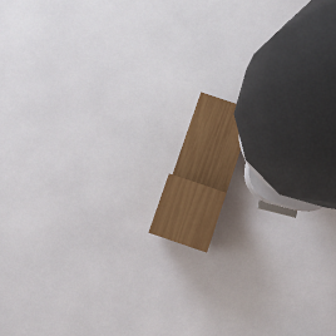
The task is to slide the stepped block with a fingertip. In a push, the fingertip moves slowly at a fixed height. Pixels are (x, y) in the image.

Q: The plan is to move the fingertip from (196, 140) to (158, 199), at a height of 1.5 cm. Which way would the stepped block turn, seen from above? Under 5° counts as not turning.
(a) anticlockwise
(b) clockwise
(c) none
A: a
